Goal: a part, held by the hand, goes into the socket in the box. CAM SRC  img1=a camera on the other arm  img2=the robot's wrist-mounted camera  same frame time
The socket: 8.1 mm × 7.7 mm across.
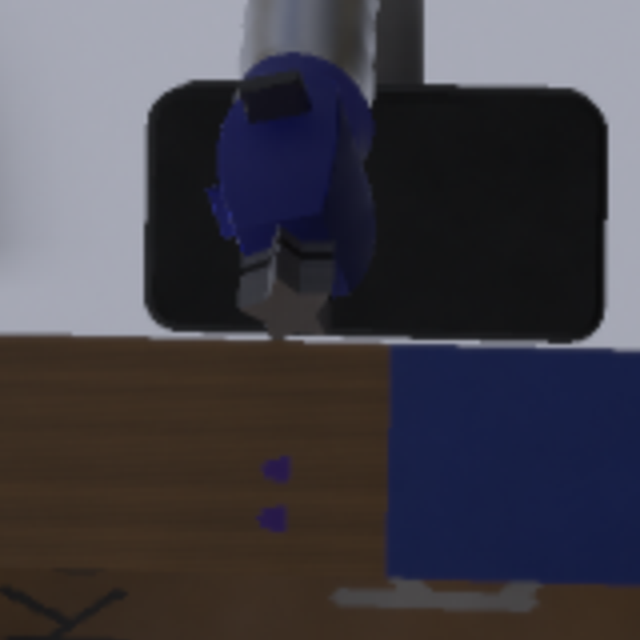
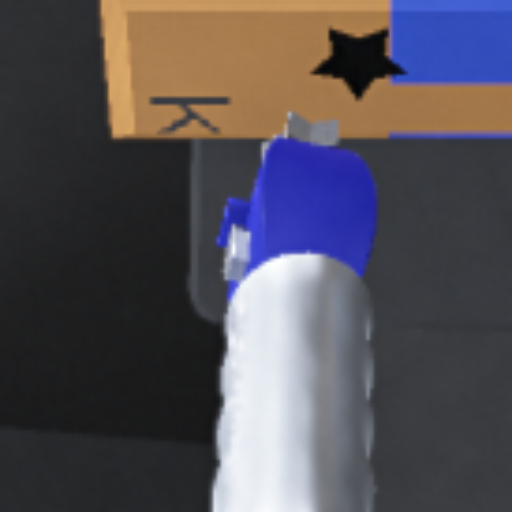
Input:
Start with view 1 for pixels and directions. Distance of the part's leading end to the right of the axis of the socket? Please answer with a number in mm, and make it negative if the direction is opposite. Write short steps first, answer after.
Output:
Tip at (288, 313), socket at (347, 433)
Gap along the axis ≈ 10.1 mm
Pushed straight in, it lands at (279, 428)
Its miss has a component of 68.3 px left
Scale that way ≈ 16.33 px/mm
Offset = 68.3 / 16.33 = 4.2 mm
Answer: -4.2

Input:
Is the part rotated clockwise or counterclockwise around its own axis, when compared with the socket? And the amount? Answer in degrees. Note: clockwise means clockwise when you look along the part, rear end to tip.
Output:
Clockwise, 14°

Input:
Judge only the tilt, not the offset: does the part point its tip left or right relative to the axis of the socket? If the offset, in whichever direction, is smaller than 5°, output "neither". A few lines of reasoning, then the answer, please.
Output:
Tip at (288, 313)
30 mm back along its center line: (309, 40)
If it were straight, that would be at (311, 40)
The difference has a component of 1.8 px left
At about 12.96 px/mm, that's 1.8 / 12.96 = 0.1 mm
Its rear end leans asin(0.1 / 30) = 0° that way
Answer: neither
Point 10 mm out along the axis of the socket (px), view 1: (352, 318)
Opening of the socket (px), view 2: (358, 60)
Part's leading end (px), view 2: (305, 140)
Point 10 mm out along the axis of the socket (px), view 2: (359, 137)
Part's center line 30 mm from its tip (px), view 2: (295, 427)
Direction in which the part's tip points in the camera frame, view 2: [0.02, -0.56, 0.83]
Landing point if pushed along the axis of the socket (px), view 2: (307, 63)
